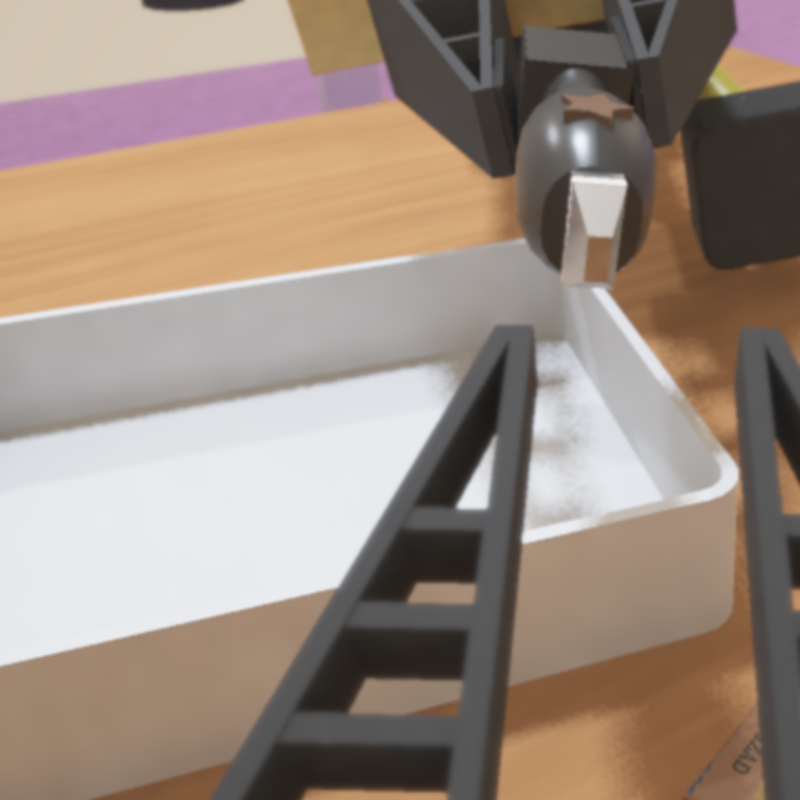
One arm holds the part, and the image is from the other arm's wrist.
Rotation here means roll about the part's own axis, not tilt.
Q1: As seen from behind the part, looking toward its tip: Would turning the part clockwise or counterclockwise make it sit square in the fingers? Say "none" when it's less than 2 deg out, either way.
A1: clockwise
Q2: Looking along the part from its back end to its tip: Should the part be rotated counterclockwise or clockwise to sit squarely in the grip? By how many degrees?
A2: 15.9 deg clockwise
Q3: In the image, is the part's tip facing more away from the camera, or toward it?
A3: toward
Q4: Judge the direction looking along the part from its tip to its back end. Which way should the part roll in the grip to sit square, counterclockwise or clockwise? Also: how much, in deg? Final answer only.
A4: 15.9 deg counterclockwise
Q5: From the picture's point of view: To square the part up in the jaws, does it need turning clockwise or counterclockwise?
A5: counterclockwise
